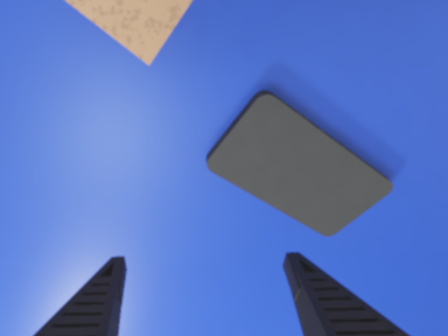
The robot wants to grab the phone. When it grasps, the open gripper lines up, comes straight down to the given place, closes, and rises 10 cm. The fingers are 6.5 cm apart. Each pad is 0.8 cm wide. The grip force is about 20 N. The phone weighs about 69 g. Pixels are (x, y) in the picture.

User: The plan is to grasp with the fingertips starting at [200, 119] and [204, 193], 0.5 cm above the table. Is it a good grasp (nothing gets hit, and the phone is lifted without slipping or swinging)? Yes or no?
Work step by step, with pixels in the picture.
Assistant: Way in: clear.
The fingers overlap it by 0.3 cm from their tips.
They only catch its edge, so the first finger pushes it aside.
Answer: No
